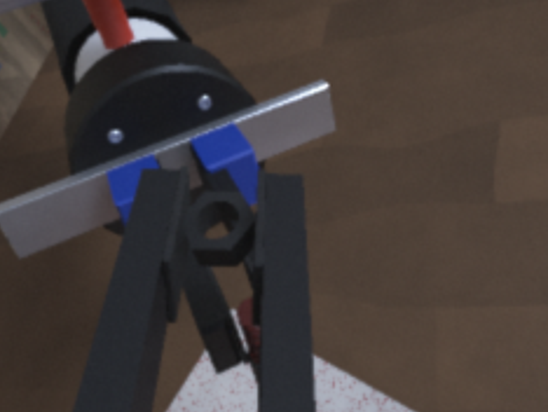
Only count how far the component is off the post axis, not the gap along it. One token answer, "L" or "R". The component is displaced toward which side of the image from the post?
L
